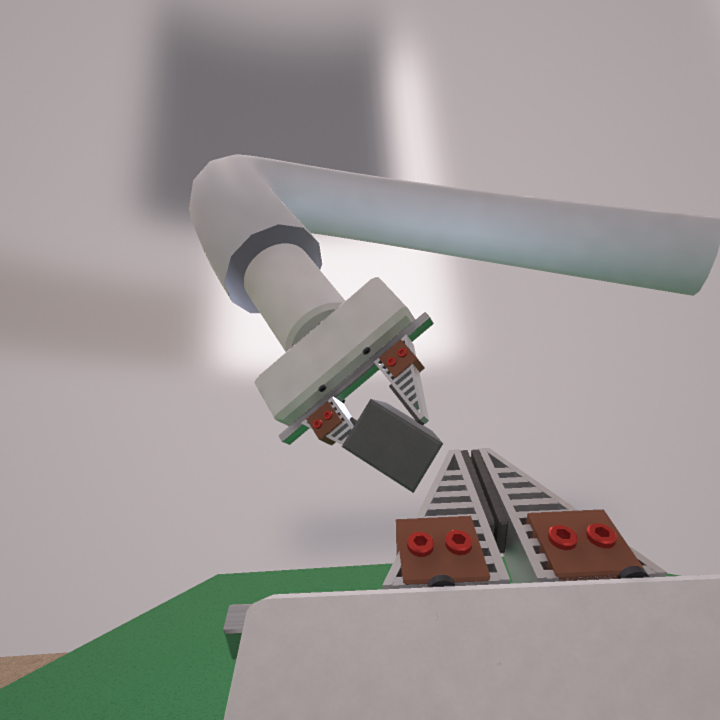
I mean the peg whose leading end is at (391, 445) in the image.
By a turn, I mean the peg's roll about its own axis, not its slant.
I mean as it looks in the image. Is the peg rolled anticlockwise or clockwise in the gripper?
Anticlockwise

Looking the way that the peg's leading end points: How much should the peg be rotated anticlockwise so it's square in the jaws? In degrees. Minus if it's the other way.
19

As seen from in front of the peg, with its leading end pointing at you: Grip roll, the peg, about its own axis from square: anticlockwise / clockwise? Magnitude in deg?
Anticlockwise, 19°

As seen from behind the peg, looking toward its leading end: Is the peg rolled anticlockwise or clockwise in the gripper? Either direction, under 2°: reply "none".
Clockwise
